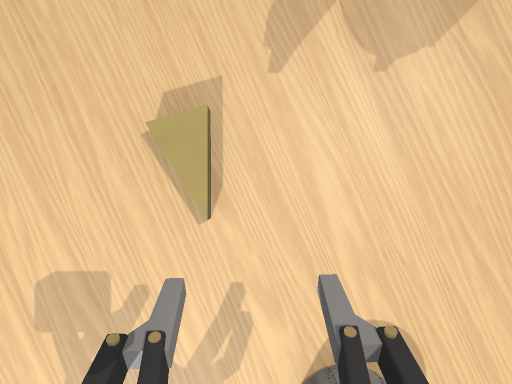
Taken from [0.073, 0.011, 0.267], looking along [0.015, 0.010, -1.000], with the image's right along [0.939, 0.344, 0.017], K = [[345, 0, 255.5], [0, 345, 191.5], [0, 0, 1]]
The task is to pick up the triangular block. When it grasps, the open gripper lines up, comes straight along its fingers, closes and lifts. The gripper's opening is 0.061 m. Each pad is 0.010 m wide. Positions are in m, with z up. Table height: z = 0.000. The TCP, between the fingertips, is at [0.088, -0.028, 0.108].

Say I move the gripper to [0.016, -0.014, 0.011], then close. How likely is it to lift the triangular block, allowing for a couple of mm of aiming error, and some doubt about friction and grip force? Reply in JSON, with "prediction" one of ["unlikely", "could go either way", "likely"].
{"prediction": "could go either way"}
